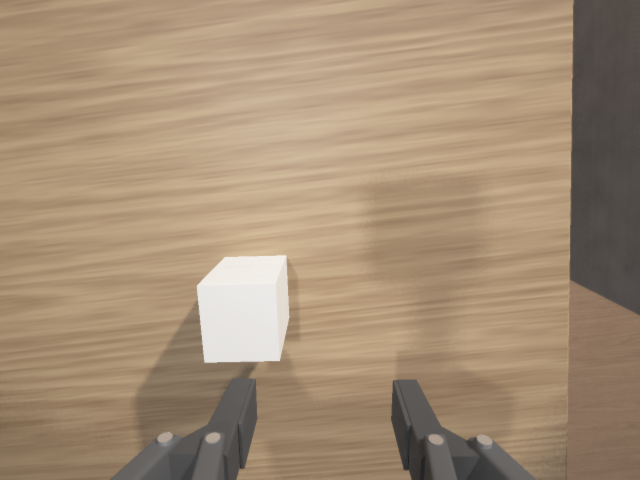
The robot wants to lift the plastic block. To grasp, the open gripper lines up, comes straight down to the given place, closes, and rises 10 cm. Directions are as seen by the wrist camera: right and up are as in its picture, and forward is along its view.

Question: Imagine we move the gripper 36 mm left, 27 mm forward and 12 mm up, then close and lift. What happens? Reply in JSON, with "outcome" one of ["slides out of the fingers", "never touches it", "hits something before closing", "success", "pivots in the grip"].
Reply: {"outcome": "success"}

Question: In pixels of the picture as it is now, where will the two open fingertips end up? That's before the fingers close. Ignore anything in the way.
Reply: [190, 351] and [306, 352]

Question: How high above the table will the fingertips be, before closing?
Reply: 31 mm
